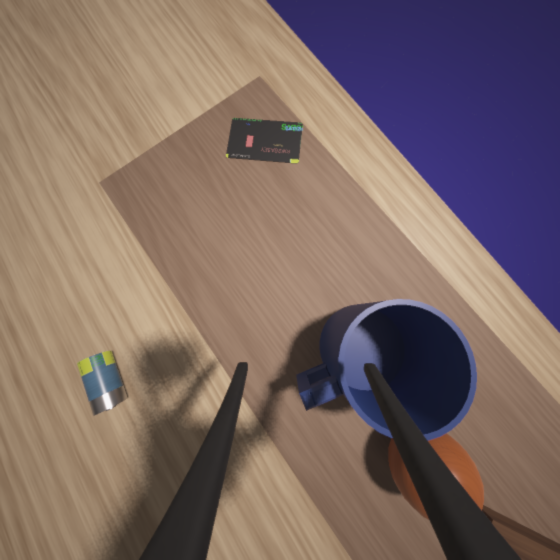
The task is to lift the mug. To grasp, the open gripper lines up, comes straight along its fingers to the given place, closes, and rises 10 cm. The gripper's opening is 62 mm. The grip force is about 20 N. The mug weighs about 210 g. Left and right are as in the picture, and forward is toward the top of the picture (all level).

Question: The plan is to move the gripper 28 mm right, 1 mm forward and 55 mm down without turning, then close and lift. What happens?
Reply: It's held firmly, and lifts cleanly.

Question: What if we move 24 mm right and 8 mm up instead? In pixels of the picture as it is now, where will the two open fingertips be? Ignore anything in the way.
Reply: (292, 370) and (419, 371)

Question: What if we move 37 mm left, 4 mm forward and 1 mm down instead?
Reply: (183, 357) and (294, 358)

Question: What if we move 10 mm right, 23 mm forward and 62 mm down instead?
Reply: (273, 319) and (347, 319)

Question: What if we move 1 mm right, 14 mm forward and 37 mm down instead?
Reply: (258, 332) and (345, 333)
